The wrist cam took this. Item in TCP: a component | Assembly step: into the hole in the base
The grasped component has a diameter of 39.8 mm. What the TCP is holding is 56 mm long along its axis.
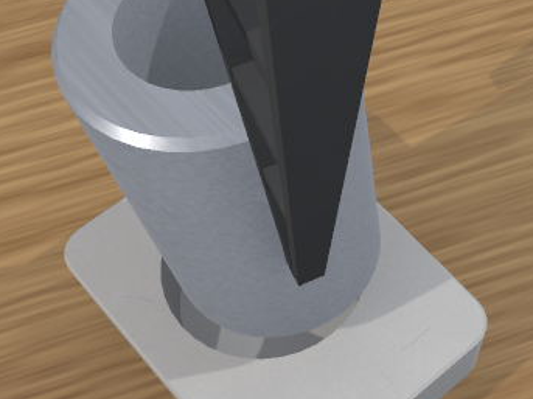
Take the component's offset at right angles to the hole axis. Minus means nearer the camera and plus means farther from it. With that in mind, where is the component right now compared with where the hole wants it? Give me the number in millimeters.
-1 mm
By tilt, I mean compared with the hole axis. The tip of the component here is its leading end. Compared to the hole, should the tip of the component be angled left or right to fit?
Left.
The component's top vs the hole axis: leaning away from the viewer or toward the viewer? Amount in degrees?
away, 3.2 degrees
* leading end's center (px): x=277, y=243
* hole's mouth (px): x=264, y=262
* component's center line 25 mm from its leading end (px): x=250, y=165
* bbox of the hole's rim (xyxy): [160, 173, 367, 358]
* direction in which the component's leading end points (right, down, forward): [0.05, 0.40, 0.91]
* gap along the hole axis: 8 mm
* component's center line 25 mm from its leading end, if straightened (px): x=259, y=170
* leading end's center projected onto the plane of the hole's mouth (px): x=282, y=262
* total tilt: 4.3 degrees
